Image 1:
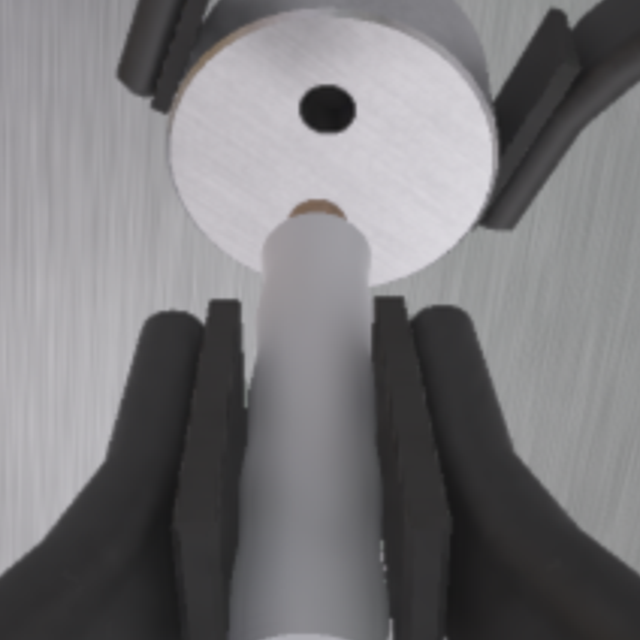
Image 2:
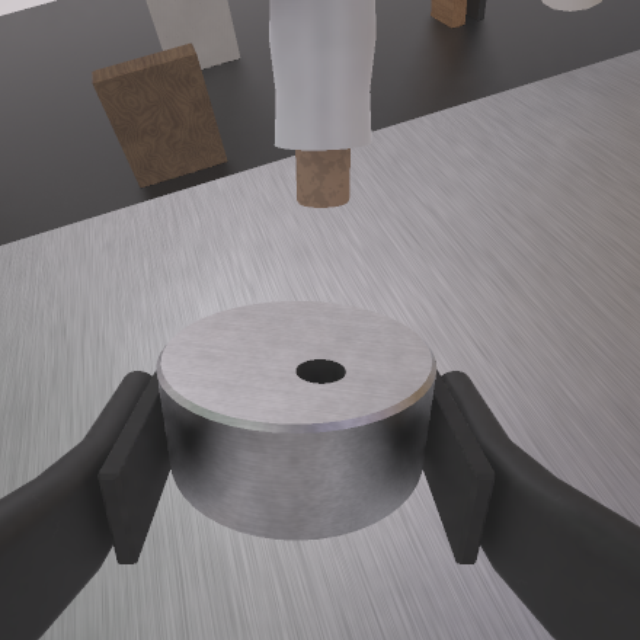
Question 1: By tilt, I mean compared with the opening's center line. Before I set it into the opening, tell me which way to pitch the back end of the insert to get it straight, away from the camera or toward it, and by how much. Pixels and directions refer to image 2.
Away from the camera by 4°
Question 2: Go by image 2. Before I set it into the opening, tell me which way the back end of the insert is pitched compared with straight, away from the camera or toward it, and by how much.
Toward the camera by 4°
